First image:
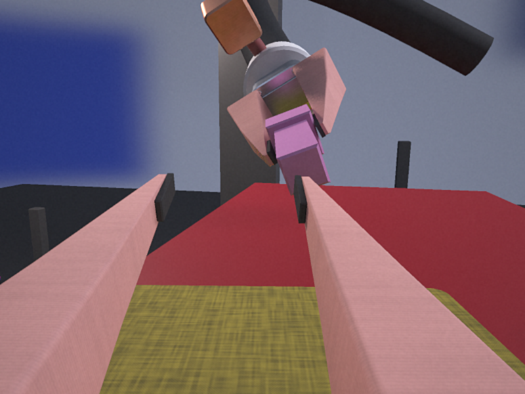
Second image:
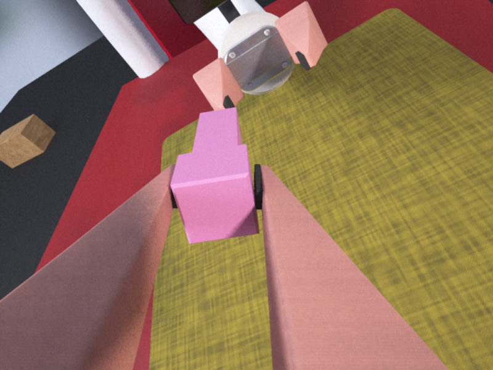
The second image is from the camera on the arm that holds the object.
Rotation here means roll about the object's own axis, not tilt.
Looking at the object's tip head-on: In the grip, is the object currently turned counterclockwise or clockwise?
Clockwise
